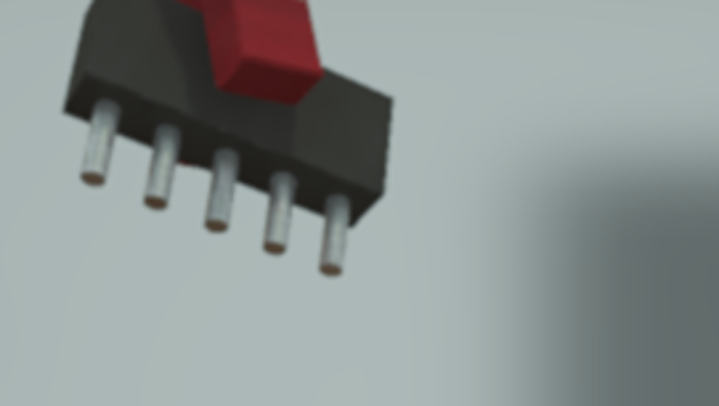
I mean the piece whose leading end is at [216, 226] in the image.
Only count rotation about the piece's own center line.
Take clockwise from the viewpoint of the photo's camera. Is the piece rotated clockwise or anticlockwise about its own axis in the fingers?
Anticlockwise
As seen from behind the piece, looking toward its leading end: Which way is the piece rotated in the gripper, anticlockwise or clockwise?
Clockwise
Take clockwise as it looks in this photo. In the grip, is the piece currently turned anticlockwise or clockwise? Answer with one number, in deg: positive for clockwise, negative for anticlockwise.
-4.6
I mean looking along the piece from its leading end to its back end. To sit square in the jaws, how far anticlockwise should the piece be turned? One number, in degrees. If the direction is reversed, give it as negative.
-4.6
